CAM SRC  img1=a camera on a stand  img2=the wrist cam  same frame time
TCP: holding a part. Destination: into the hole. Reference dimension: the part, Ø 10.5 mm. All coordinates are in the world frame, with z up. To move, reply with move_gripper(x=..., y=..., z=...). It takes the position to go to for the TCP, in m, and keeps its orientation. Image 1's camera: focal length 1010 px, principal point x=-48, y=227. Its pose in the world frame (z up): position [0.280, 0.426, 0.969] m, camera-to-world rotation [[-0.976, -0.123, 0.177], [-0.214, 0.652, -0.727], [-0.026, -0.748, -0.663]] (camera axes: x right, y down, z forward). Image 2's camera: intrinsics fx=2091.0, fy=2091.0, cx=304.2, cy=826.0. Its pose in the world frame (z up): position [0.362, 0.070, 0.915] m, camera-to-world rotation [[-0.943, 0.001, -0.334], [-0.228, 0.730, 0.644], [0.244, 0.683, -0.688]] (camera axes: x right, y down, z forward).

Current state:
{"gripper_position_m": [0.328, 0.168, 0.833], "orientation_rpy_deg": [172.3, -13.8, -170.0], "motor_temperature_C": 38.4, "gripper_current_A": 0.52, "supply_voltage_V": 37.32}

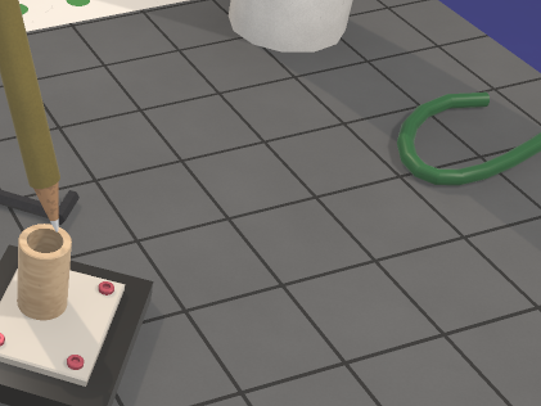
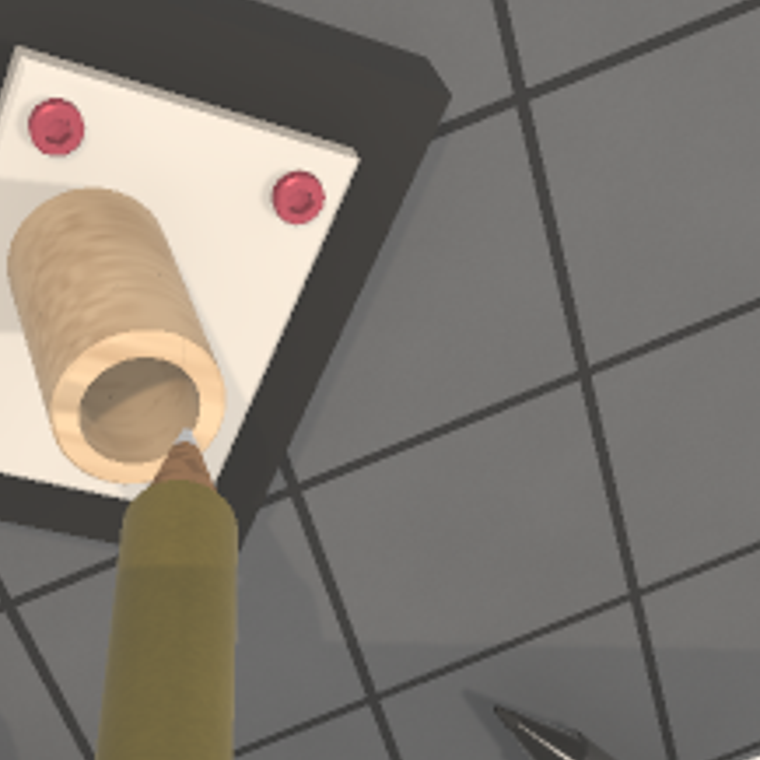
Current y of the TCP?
0.168 m
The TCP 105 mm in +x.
move_gripper(x=0.433, y=0.168, z=0.833)
